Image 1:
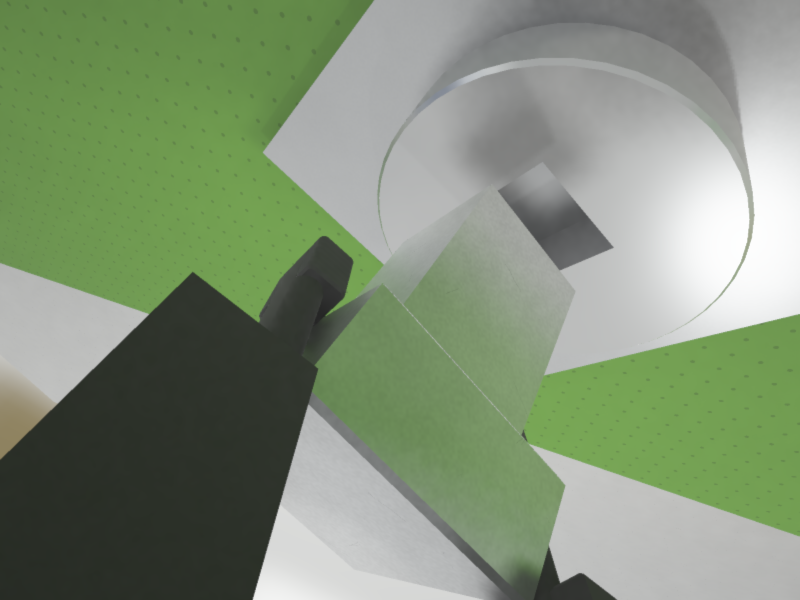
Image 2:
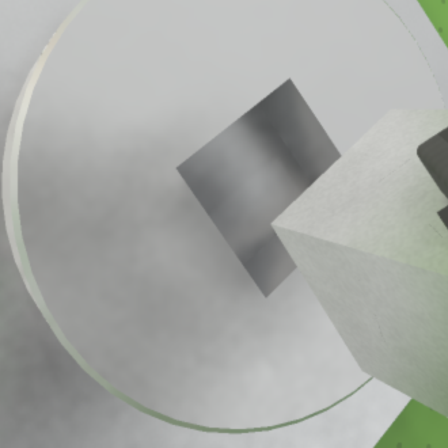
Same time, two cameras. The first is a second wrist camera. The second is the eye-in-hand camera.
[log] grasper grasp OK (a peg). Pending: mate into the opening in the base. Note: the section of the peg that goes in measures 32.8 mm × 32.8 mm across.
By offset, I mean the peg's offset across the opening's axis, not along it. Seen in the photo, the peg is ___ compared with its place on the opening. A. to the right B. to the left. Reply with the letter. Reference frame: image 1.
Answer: B
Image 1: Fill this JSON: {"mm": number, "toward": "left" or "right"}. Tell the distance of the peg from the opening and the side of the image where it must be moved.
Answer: {"mm": 9.1, "toward": "right"}
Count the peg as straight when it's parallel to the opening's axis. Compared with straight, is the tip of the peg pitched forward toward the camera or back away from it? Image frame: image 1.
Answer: The tip is pitched back away from the camera.
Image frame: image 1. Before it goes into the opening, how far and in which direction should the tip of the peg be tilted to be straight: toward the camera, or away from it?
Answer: 3° toward the camera
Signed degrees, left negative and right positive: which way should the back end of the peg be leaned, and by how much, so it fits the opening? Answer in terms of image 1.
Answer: +7°
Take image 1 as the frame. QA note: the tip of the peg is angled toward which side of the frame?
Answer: Right
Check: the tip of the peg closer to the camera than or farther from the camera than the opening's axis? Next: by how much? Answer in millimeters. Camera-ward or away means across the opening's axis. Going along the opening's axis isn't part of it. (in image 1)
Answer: 6.9 mm closer
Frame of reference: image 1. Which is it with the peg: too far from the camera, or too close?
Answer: Too close to the camera, 6.9 mm.
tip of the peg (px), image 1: (483, 265)
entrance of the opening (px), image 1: (530, 232)
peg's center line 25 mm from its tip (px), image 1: (443, 329)
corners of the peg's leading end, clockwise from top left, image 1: (403, 242), (492, 183), (575, 291), (476, 327)
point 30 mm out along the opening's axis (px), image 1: (508, 303)
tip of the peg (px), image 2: (377, 235)
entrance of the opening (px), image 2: (278, 183)
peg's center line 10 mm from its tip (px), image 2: (416, 245)
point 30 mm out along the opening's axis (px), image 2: (354, 184)
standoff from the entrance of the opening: 26.3 mm
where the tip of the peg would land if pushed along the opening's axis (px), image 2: (306, 225)
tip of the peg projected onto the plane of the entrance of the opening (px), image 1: (506, 205)
